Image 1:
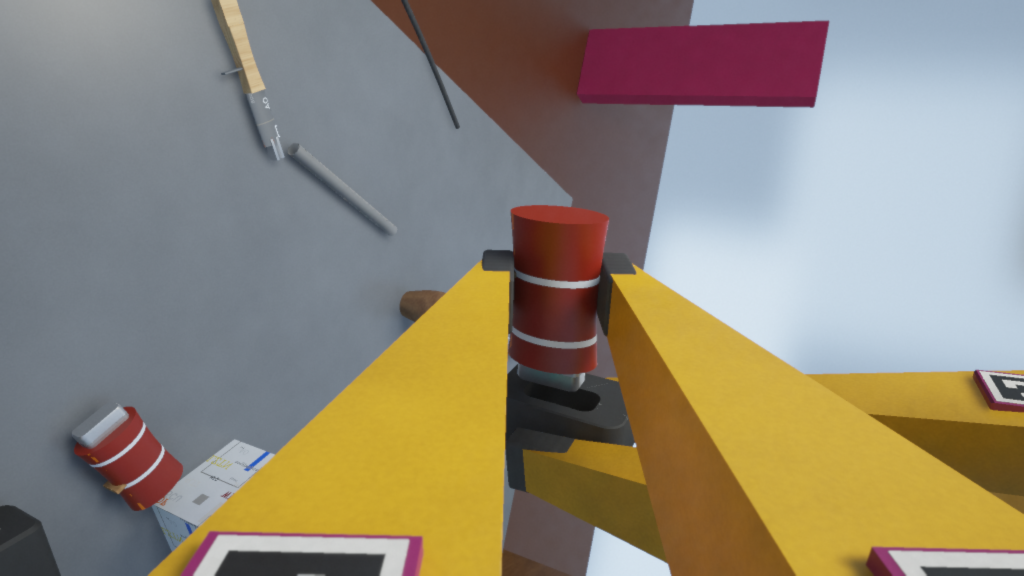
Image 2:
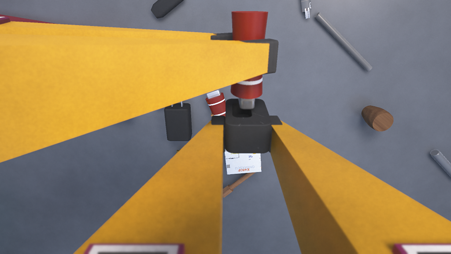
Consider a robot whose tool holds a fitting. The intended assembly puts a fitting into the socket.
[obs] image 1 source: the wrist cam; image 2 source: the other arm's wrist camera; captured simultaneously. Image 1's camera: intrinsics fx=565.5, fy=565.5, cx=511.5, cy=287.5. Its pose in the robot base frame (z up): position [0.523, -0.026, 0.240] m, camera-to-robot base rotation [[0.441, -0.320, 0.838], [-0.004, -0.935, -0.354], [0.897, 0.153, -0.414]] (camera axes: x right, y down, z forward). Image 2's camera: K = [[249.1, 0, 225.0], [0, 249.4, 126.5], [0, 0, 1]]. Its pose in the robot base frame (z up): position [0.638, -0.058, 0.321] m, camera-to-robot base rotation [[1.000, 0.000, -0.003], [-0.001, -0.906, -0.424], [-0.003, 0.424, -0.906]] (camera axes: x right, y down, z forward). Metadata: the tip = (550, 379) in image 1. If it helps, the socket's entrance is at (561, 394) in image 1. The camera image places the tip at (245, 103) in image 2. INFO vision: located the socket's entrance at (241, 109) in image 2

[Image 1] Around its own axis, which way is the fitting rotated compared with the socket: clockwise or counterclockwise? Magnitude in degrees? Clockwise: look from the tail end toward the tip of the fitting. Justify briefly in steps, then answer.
Across its tip, its midline runs from (522, 372) to (580, 386)
Matched to the socket, that would run from (522, 371) to (579, 386)
So it's rolled about 1° counterclockwise
=> counterclockwise, 1°
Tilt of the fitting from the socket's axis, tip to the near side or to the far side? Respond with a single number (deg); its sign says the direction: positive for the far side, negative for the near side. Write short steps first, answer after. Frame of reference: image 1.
If it were straight, the fitting would be seen about 60° from end-on
It's seen about 60° from end-on
Its tail end leans 60 - 60 = 0°
=> 0
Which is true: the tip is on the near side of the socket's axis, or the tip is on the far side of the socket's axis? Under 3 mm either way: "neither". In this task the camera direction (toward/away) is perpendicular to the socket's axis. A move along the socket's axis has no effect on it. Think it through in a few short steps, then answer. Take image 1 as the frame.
Image 1: tip at (550, 379), socket at (561, 394)
Image 2: tip at (245, 103), socket at (241, 109)
Let g be the gap along the axis, d the offset away from image 1's camera, and s the offset to the right in image 1
s ≈ -3.2 mm
In image 1 it looks 3.8 mm out along the axis: 0.85 g + 0.53 d + 0.01 s = 3.8
In image 2 it looks 2.2 mm across the axis (right is positive): 0.91 d + 0.41 s = 2.2
Solving: g = 2.1 mm, d = 3.9 mm
=> far side
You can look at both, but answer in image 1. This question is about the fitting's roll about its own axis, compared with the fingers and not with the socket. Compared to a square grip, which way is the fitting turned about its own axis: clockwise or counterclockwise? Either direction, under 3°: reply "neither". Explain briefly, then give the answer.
Across its tip, its midline runs from (522, 372) to (580, 386)
Square in the fingers, that would run from (519, 378) to (581, 379)
So it's rolled about 25° clockwise
=> clockwise
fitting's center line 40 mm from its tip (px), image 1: (557, 238)
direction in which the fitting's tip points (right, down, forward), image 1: [-0.02, 0.93, 0.36]
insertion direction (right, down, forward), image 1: [-0.02, 0.93, 0.37]
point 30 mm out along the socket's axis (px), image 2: (243, 53)
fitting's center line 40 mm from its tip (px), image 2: (249, 25)
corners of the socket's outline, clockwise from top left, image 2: (231, 103), (249, 103), (252, 117), (232, 117)
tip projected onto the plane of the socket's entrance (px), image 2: (245, 106)
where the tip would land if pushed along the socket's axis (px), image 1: (550, 385)
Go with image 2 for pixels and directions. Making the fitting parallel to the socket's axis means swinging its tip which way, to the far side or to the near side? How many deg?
0°
